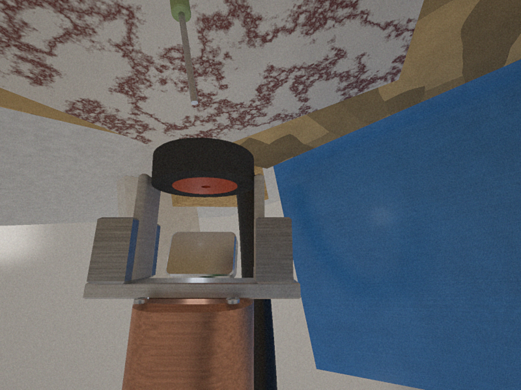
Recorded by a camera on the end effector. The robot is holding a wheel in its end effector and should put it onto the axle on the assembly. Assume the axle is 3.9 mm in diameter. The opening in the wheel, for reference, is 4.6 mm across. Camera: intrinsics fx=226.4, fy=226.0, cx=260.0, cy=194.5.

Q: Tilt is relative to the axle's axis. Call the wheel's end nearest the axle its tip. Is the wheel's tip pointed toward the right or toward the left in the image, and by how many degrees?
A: Toward the right, 8.1°

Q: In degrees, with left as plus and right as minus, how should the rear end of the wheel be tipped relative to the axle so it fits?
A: -8.1°

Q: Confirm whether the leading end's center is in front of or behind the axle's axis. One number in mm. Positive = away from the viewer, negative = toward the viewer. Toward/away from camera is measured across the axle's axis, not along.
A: -4.9

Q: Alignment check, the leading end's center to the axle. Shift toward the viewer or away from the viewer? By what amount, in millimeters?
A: Away, 4.9 mm

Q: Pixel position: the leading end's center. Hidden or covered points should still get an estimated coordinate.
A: (206, 159)

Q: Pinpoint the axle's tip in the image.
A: (194, 102)

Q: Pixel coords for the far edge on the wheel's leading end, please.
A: (208, 174)

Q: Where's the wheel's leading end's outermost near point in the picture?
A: (202, 136)

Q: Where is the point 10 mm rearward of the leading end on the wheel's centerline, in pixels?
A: (205, 177)

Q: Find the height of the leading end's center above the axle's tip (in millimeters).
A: 36.4 mm

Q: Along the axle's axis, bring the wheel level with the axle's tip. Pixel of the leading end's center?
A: (196, 97)

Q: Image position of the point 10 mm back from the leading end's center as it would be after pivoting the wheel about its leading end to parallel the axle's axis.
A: (208, 177)
